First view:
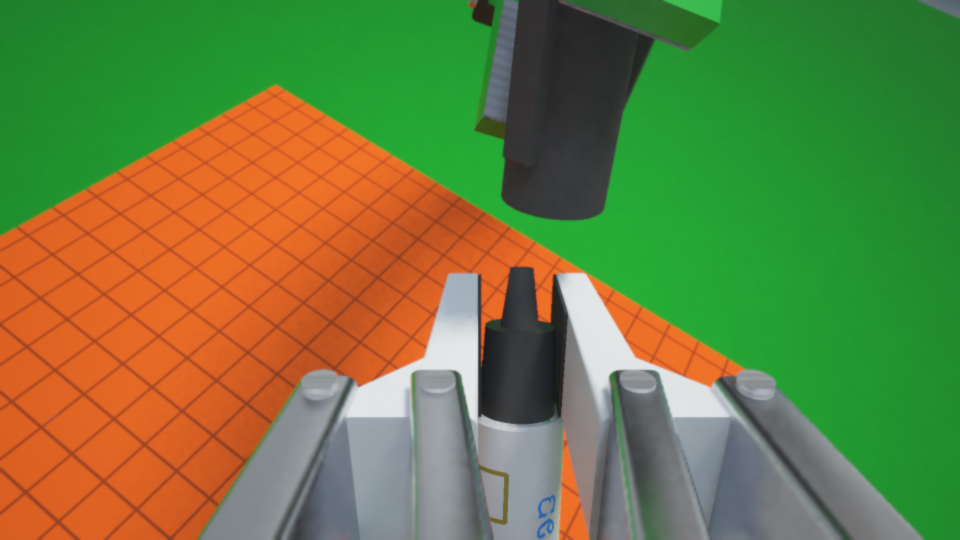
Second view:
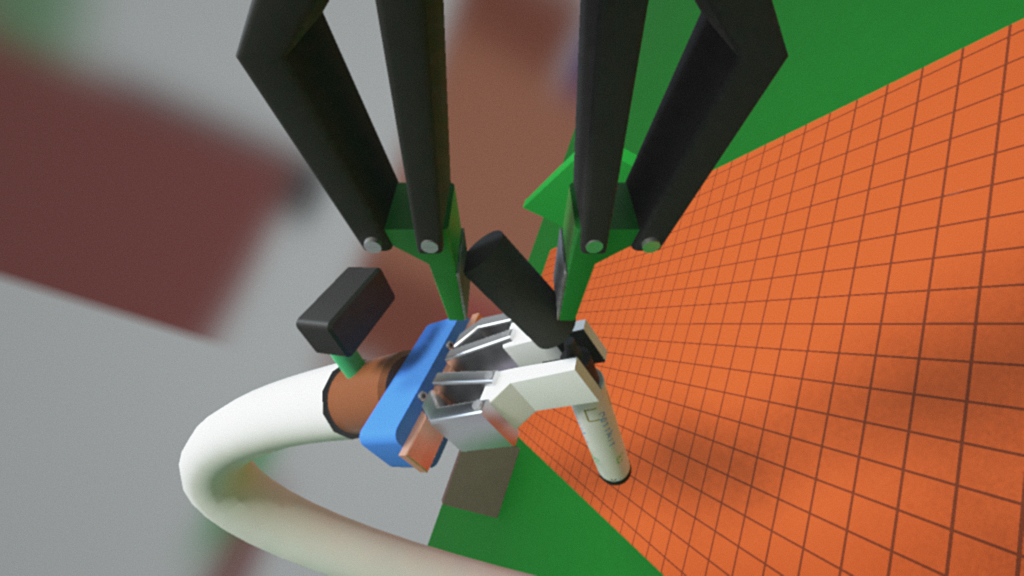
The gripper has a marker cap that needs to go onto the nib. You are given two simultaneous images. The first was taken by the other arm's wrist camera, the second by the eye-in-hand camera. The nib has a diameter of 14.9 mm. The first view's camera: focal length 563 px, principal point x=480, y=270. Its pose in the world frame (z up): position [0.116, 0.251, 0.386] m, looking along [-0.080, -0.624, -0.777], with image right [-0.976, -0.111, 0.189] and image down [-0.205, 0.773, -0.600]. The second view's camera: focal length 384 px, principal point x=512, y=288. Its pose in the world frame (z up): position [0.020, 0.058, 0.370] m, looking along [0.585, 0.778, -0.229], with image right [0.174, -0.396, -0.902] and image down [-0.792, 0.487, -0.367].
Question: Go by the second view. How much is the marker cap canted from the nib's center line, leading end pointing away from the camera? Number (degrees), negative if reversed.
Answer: -6
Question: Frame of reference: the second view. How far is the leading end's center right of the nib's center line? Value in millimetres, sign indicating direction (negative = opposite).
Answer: -3.5
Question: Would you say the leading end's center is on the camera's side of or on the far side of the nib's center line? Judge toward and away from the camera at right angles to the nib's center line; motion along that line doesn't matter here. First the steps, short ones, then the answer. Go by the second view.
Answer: The second view: leading end at x=555, y=329, nib at x=568, y=340
The first view: leading end at x=552, y=201, nib at x=521, y=267
Let g be the gap along the axis, d the offset away from the second view's camera, and s the offset to the right in the second view
s ≈ -3.5 mm
In the second view it looks 5.8 mm out along the axis: 0.69 g + 0.72 d + 0.01 s = 5.8
In the first view it looks 12.3 mm out along the axis: 0.99 g - 0.06 d + 0.1 s = 12.3
Solving: g = 12.5 mm, d = -3.9 mm
=> camera's side
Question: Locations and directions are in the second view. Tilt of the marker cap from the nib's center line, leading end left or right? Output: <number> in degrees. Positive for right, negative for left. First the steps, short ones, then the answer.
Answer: Leading end at x=555, y=329
30 mm back along its center line: x=506, y=278
If it were straight, that would be at x=532, y=269
The difference has a component of 27.9 px left
At about 2.9 px/mm, that's 27.9 / 2.9 = 9.6 mm
Its tail end leans asin(9.6 / 30) = 19° that way, so its leading end points right
=> 19
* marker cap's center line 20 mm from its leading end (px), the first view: x=568, y=89
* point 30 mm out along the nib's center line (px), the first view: x=528, y=105
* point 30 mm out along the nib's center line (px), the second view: x=549, y=286
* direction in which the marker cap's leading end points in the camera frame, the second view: [0.62, 0.64, 0.45]
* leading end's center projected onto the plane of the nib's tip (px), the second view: x=563, y=350
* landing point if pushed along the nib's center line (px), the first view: x=549, y=269
